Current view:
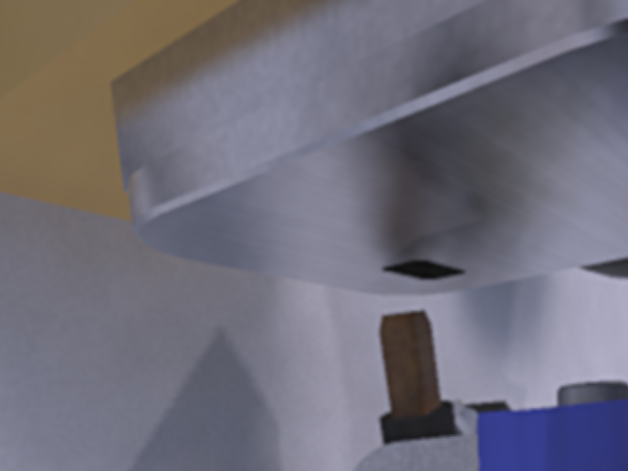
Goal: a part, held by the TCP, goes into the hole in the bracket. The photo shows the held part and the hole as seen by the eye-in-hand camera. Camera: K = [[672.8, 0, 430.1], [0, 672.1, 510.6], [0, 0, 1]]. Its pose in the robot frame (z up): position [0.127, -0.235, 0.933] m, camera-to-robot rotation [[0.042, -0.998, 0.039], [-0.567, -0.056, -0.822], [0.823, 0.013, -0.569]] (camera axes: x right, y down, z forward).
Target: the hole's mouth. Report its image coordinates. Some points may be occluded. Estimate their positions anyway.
(425, 270)
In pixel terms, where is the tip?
(403, 312)
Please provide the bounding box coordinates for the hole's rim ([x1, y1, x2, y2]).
[375, 257, 471, 281]
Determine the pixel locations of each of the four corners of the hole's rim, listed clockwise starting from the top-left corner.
(375, 269), (420, 257), (471, 272), (428, 281)
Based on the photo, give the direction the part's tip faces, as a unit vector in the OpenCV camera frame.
[-0.13, -0.95, -0.28]
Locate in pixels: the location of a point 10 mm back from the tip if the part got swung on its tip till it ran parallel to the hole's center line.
(409, 393)
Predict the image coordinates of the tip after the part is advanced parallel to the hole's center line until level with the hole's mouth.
(401, 284)
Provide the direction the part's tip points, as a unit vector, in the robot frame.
[0.93, 0.35, 0.04]
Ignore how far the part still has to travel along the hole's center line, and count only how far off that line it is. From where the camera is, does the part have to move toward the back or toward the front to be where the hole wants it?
front
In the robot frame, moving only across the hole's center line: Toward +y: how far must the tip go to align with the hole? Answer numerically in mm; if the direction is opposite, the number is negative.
4
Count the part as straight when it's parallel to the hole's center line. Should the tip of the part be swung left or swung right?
It should be swung right.
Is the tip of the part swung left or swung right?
It's swung left.
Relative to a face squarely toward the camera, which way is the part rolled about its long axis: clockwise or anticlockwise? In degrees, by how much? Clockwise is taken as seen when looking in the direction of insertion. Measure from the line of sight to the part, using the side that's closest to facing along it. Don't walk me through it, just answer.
16° anticlockwise
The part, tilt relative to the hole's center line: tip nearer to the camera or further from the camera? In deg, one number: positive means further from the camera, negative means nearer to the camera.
-9
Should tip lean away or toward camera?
away
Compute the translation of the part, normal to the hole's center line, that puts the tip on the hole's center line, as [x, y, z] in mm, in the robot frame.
[-0.7, 3.6, 6.1]
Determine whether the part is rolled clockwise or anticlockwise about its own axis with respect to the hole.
clockwise
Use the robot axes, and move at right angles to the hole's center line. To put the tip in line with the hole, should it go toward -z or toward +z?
+z
